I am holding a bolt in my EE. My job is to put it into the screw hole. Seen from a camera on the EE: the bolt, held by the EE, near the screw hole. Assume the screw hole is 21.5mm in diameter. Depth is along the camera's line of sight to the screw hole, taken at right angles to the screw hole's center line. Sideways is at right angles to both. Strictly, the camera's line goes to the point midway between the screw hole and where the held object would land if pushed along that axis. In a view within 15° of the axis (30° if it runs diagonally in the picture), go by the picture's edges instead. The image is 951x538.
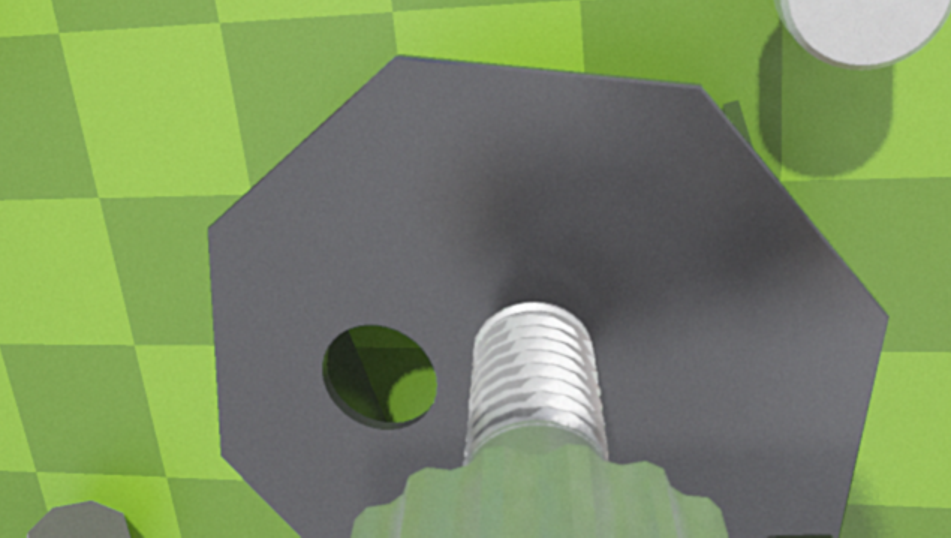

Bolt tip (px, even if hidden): (533, 351)
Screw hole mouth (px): (378, 378)
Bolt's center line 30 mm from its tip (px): (537, 484)
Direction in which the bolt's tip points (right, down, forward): [-0.01, -0.40, 0.92]
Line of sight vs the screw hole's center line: 37°
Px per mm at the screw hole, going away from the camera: 4.7
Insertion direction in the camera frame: [0.16, -0.31, 0.94]
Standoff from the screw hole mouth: 5.5 mm
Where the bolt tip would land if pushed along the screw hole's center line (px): (538, 335)
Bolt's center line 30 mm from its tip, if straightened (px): (497, 465)
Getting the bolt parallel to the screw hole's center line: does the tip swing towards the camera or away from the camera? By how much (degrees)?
Away, 1°
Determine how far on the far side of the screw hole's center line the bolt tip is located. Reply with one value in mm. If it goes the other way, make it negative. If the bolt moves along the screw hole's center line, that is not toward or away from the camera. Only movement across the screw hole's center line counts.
-21.9
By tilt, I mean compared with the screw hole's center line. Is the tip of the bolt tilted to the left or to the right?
The tip is tilted to the left.
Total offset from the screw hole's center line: 31.0 mm
